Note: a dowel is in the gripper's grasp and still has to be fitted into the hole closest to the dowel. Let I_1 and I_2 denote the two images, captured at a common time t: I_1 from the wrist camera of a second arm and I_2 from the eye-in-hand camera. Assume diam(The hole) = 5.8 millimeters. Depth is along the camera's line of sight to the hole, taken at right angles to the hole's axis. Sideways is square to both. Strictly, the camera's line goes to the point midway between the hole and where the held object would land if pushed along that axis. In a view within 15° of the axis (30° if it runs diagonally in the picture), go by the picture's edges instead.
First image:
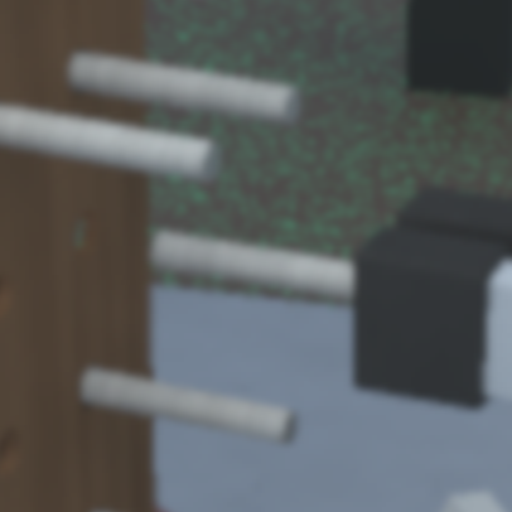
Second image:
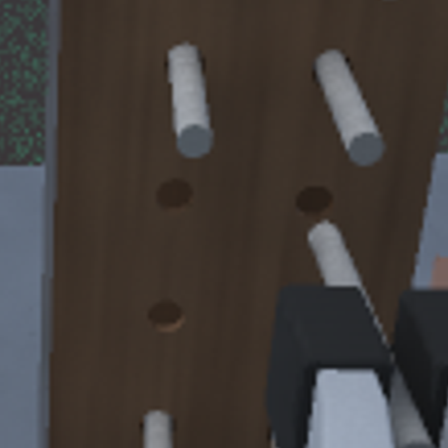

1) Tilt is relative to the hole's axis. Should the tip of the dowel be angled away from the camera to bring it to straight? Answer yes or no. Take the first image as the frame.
yes
